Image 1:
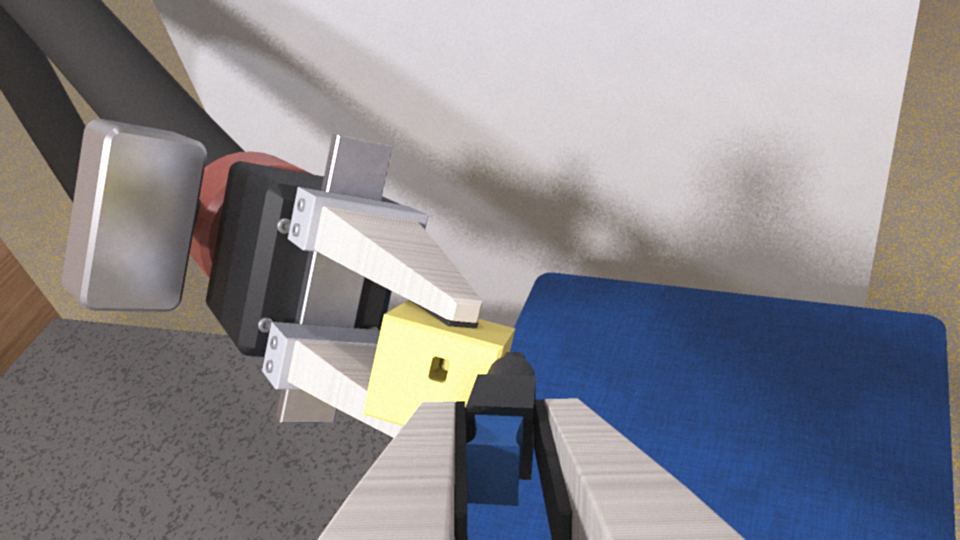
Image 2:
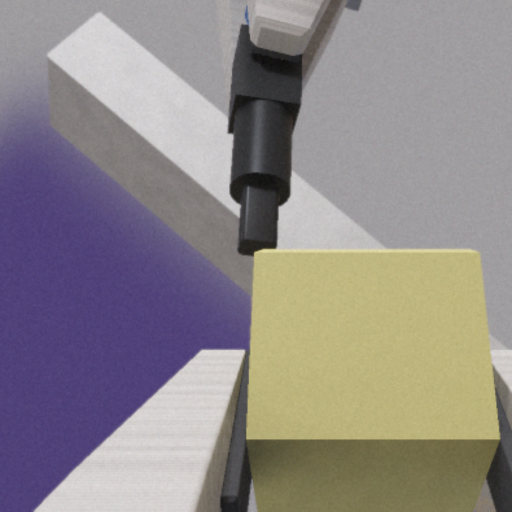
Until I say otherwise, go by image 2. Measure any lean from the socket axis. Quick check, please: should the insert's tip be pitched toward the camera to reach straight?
No

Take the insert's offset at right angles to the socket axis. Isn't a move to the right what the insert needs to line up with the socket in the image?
Yes

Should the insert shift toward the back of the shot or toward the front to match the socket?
Toward the front
